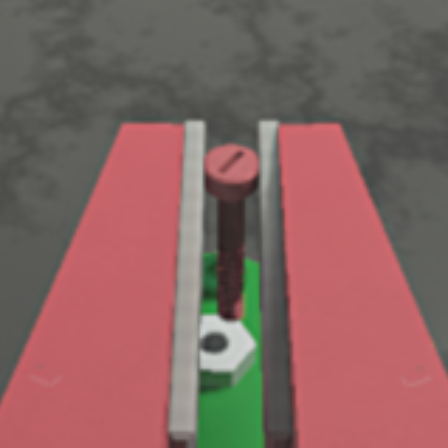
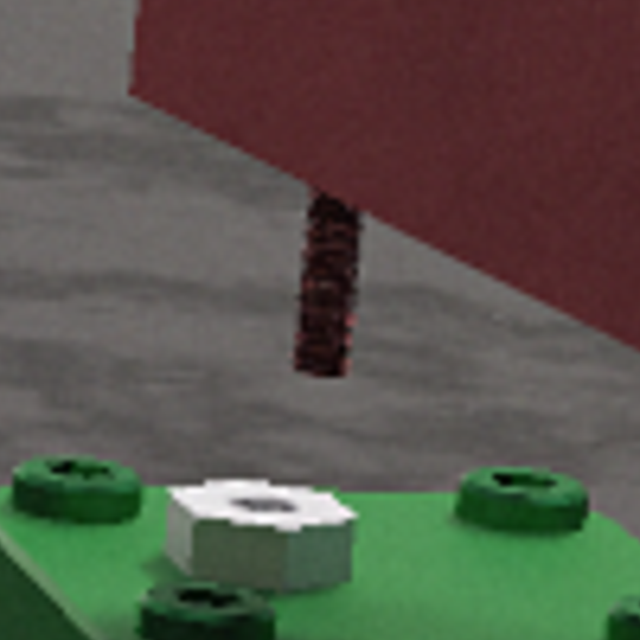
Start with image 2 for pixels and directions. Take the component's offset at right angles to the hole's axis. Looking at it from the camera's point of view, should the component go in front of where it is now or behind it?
front
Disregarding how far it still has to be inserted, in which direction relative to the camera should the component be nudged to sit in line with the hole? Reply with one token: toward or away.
toward
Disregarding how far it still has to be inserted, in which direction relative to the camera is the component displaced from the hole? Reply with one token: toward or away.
away
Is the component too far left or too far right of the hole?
right
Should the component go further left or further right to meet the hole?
left
